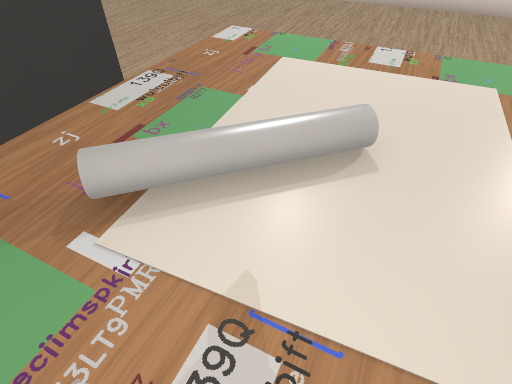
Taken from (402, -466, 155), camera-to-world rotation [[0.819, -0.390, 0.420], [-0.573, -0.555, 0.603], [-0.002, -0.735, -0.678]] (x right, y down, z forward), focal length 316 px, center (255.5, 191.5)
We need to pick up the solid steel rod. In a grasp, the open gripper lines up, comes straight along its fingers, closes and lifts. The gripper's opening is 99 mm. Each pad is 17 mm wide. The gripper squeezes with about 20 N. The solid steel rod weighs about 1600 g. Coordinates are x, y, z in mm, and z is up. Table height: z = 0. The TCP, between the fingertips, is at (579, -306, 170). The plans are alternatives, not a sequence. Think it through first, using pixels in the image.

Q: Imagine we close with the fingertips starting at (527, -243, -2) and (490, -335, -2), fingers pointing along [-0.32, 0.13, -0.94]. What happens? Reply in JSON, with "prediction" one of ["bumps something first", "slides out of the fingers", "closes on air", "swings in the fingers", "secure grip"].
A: Open fingertips: (228, 131) and (252, 204)
Their height above the table: -2 mm
Way in: a finger hits the table at (238, 128).
Answer: {"prediction": "bumps something first"}

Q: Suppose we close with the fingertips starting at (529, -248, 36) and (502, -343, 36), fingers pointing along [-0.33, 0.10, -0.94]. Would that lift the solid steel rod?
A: Open fingertips: (231, 94) and (274, 161)
Their height above the table: 36 mm
Way in: clear.
The fingers overlap it by 3 mm from their tips.
They meet a corner or a slope.
That's too steep for friction to hold.
Answer: No.
